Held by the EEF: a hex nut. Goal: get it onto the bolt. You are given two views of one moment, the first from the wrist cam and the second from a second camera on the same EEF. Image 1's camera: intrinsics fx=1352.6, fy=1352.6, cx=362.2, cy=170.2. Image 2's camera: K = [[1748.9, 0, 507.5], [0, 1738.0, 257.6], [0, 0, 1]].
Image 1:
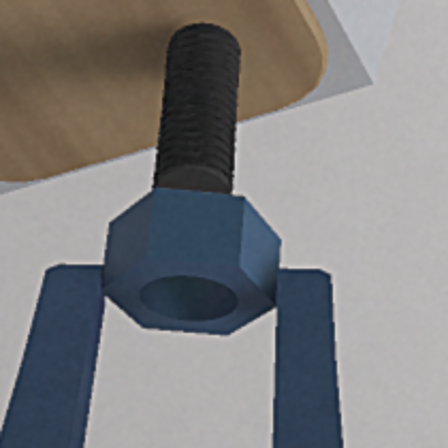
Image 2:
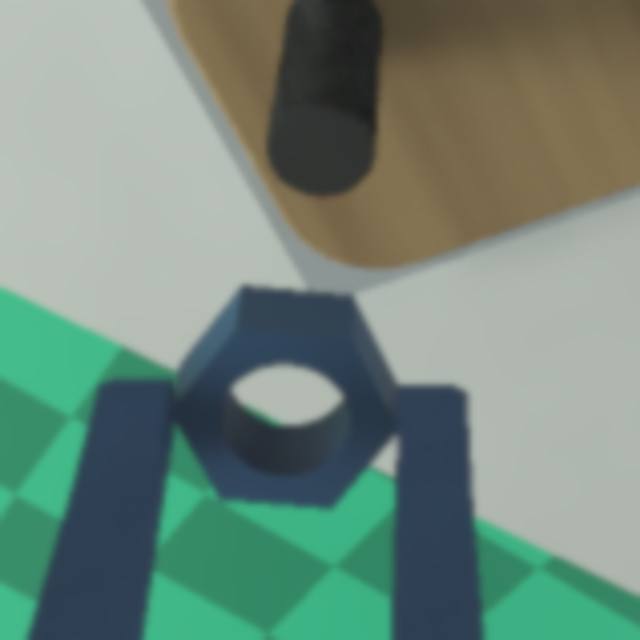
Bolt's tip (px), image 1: [192, 193]
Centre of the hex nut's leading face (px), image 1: [196, 228]
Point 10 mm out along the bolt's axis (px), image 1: [187, 257]
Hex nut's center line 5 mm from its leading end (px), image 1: [191, 269]
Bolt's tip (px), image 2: [320, 153]
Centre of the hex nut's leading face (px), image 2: [289, 371]
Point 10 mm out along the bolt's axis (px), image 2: [313, 213]
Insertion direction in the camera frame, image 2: [-0.03, -0.56, 0.83]
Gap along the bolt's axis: 16 mm
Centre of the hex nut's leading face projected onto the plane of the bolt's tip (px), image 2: [301, 268]
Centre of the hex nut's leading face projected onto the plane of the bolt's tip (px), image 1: [204, 123]
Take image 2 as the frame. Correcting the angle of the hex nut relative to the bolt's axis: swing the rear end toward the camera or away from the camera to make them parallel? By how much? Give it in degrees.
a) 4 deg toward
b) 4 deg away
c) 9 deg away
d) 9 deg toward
c
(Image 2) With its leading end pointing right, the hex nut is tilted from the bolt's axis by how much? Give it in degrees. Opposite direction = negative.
-1
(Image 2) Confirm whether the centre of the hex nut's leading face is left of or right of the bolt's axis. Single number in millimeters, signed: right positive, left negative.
0
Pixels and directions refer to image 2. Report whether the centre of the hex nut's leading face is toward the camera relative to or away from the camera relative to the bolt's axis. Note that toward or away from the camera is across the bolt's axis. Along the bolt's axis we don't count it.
Away
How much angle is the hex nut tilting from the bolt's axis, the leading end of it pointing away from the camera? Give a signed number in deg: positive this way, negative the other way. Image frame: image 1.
-9
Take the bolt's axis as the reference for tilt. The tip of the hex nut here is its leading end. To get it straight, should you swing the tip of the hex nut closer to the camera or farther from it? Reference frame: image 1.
farther
